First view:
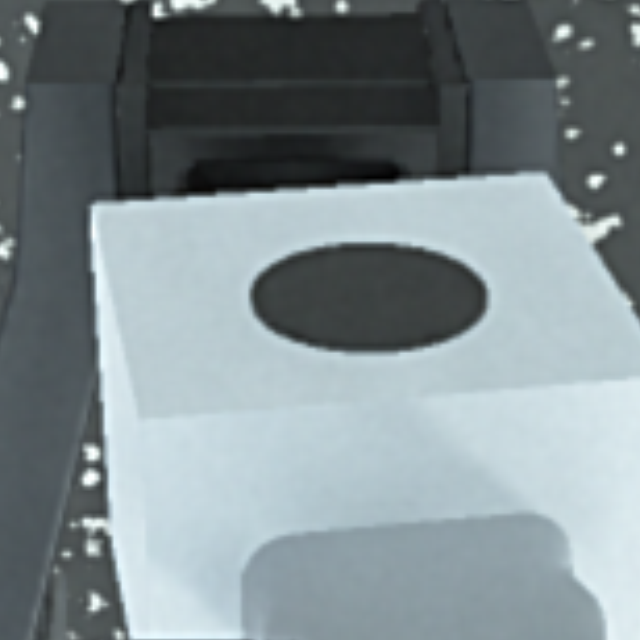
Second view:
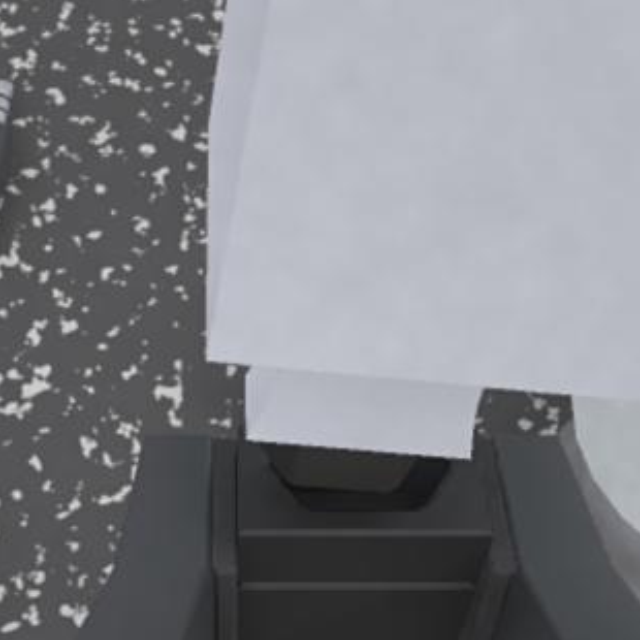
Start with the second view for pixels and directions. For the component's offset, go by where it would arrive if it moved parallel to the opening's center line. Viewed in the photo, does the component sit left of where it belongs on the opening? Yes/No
Yes

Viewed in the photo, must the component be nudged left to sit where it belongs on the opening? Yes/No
No

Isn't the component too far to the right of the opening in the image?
No

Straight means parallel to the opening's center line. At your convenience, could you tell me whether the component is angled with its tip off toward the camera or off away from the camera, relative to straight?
Toward

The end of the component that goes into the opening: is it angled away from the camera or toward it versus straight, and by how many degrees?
Toward the camera, 3°

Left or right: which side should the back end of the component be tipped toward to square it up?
Left

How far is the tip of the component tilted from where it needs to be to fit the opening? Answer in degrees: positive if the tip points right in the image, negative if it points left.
-7°

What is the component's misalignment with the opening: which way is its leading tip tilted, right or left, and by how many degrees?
Left, 7 degrees
